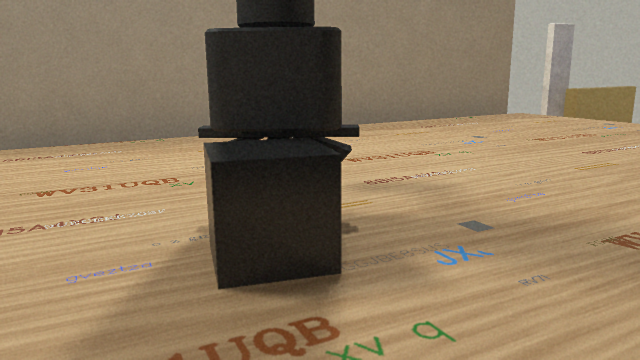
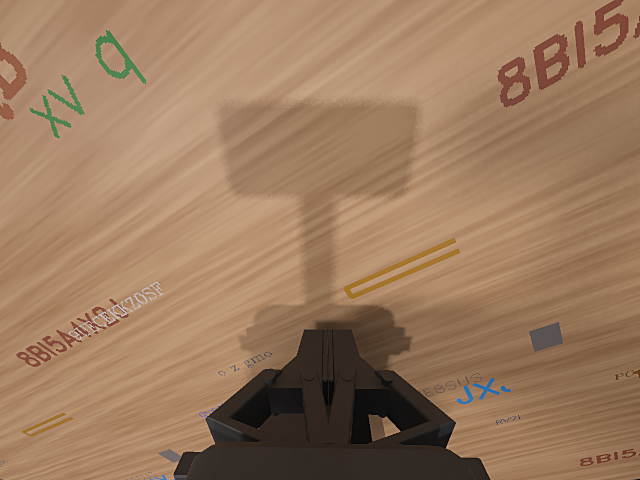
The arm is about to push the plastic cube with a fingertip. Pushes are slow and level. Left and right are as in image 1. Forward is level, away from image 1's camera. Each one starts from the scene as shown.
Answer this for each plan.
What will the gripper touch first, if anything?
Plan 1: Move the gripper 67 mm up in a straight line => Nothing
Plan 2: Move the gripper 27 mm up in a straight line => Nothing
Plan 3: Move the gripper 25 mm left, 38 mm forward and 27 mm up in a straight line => Nothing
